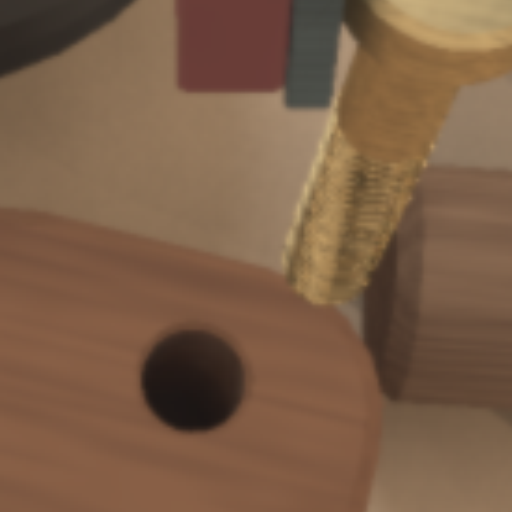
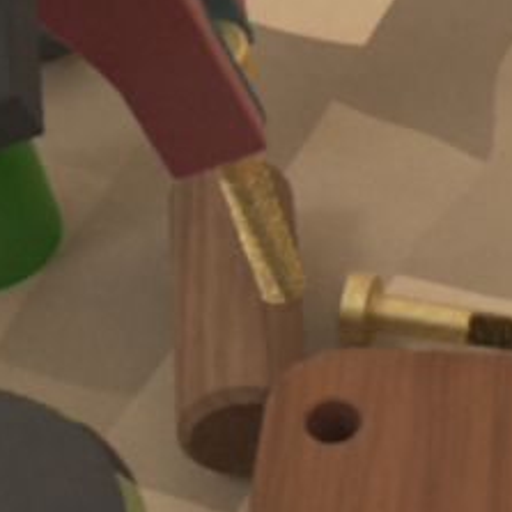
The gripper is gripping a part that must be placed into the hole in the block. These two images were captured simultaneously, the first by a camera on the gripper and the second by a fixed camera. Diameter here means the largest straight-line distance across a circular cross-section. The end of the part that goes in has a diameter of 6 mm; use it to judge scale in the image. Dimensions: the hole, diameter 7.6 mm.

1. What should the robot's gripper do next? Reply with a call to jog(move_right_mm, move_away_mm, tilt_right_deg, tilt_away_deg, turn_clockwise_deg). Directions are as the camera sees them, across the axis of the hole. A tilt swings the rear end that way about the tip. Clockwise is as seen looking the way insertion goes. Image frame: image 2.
jog(4.5, -6.5, 9, 0, 0)
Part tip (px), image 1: (326, 264)
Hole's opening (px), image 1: (194, 380)
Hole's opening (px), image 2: (332, 419)
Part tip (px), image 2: (283, 288)
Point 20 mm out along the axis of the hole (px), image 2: (321, 318)
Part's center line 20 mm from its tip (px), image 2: (245, 181)
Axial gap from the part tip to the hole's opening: 19.6 mm
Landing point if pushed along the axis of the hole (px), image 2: (295, 387)
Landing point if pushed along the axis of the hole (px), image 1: (285, 322)

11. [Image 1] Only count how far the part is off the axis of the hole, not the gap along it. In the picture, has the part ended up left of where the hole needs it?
No
